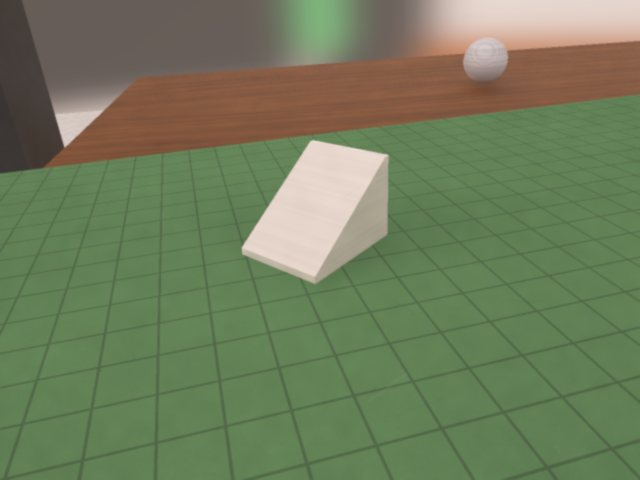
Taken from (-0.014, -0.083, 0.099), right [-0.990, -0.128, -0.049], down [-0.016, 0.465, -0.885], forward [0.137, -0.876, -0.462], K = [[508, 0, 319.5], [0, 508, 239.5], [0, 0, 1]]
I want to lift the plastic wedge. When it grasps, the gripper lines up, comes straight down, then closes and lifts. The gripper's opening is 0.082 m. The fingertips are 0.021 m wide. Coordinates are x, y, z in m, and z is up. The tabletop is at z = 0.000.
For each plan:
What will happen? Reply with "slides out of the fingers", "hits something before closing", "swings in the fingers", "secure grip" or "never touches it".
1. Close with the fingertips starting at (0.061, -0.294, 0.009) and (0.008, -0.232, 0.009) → secure grip
